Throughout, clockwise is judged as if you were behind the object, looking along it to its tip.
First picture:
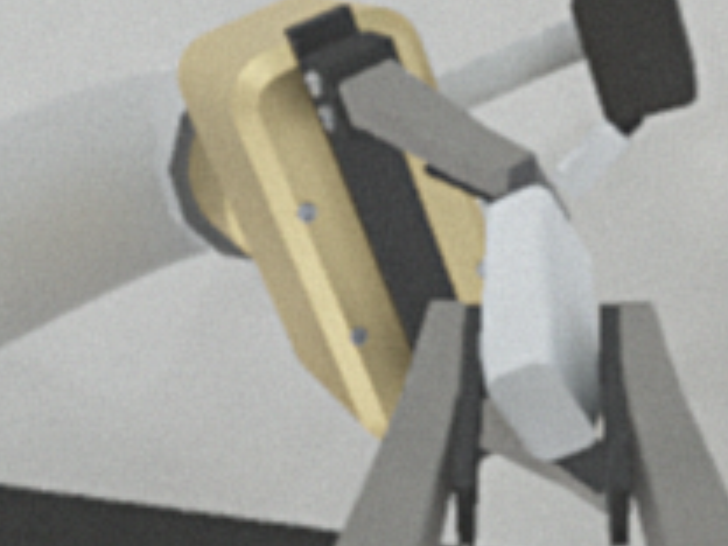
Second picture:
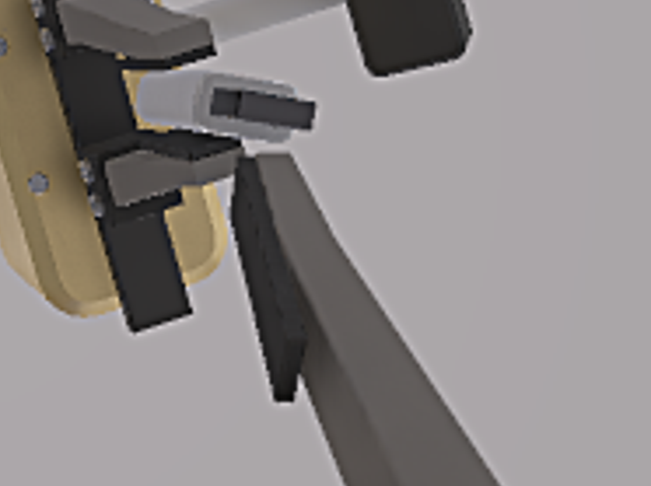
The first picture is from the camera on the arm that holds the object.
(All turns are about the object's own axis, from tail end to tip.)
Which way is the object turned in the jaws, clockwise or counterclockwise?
Counterclockwise

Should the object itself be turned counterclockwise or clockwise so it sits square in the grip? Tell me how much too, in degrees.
Clockwise, 27°
